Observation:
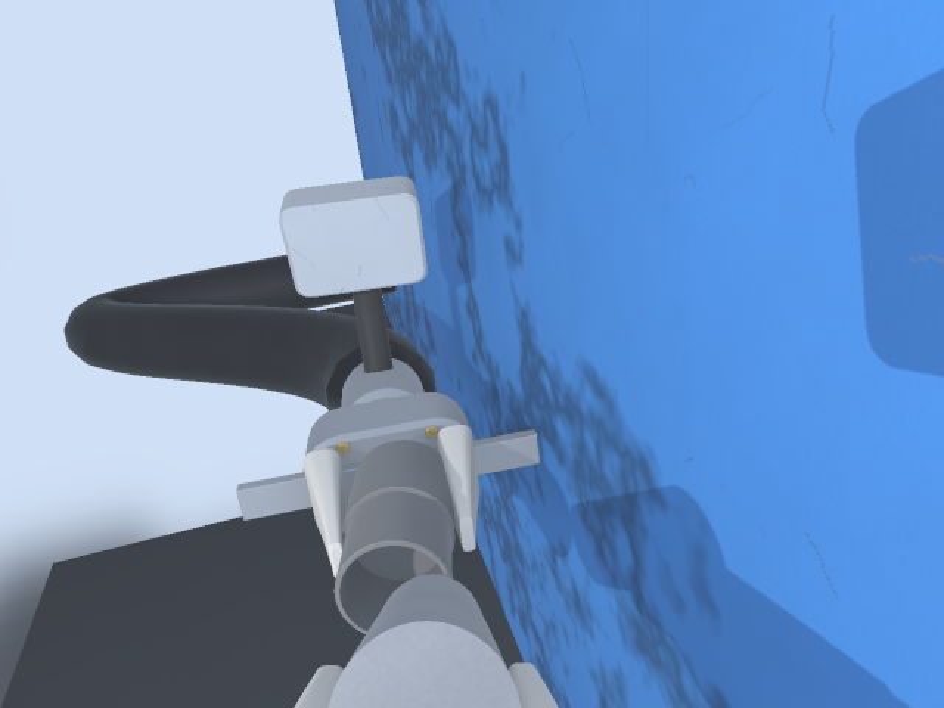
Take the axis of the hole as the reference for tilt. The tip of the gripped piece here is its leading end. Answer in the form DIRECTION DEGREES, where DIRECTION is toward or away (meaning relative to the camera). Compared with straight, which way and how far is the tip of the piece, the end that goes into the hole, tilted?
away 31

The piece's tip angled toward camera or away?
away

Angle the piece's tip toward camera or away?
toward

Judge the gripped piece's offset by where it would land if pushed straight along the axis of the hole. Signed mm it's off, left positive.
-10 mm

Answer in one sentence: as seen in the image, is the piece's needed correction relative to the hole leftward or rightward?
Its needed correction is leftward.

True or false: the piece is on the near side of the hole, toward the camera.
True

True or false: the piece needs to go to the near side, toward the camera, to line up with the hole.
False

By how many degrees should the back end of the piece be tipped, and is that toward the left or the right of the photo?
2°, toward the right.

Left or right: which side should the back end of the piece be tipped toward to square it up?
Right

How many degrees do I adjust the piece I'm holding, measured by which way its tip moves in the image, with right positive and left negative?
-2°
